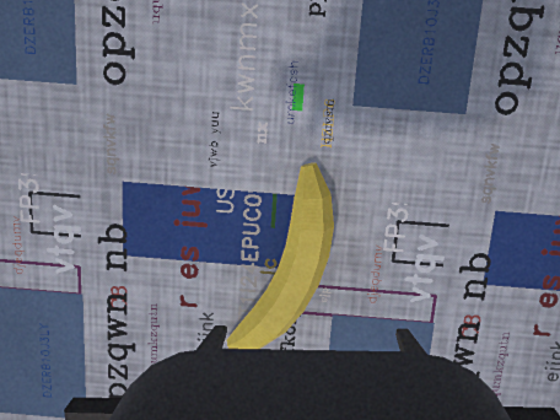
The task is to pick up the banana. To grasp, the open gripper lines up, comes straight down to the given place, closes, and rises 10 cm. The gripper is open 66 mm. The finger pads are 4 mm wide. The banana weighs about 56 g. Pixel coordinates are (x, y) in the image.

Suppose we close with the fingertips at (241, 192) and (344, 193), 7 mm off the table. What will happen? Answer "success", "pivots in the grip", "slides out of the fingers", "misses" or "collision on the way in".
success
